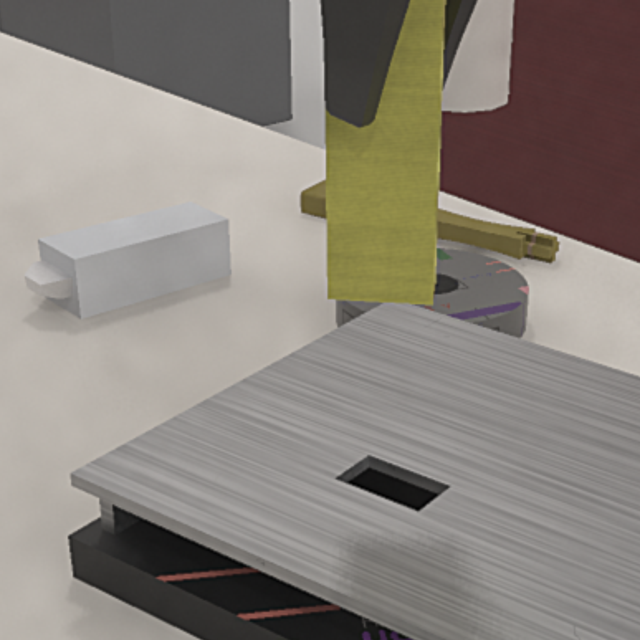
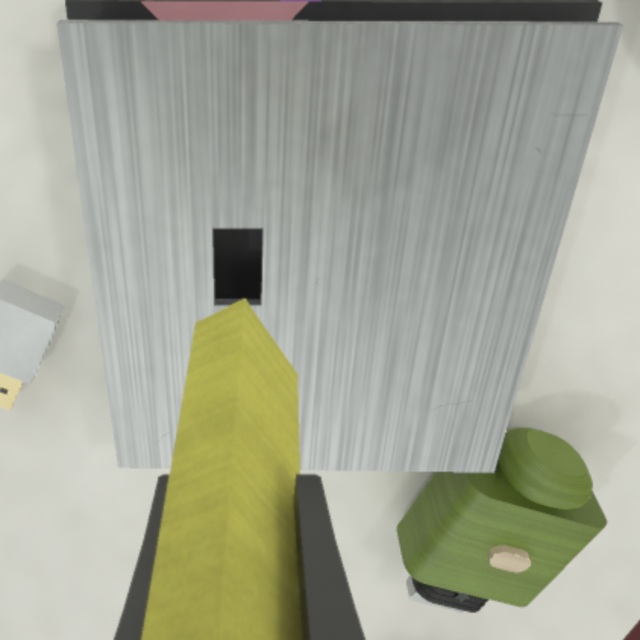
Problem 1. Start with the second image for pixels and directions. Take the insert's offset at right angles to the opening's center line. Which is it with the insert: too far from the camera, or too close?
Too close to the camera, 4.2 mm.

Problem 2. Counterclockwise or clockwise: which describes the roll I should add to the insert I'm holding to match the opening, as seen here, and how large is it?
Clockwise, 31°.

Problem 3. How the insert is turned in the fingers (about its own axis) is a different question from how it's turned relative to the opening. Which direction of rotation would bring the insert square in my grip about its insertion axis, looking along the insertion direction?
Clockwise

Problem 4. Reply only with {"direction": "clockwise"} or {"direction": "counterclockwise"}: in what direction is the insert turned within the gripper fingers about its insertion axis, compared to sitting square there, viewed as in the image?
{"direction": "counterclockwise"}

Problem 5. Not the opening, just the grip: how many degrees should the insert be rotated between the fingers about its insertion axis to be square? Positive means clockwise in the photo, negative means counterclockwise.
31°

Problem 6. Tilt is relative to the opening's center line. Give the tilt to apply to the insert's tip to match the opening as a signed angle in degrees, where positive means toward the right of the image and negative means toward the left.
-2°

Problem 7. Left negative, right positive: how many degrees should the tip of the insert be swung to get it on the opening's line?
-2°

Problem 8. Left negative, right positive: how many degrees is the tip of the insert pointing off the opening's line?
2°

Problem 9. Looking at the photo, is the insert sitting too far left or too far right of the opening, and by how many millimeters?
Too far right, 2.0 mm

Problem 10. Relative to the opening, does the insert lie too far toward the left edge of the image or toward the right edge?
It lies too far toward the right edge.
